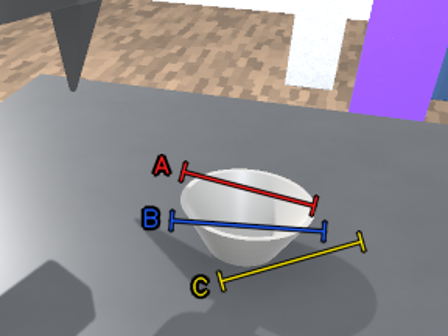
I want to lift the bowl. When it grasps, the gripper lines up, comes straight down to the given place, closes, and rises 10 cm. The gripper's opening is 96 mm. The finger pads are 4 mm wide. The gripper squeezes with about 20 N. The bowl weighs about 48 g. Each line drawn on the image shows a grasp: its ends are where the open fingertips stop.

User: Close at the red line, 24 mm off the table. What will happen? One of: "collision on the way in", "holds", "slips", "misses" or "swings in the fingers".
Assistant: slips
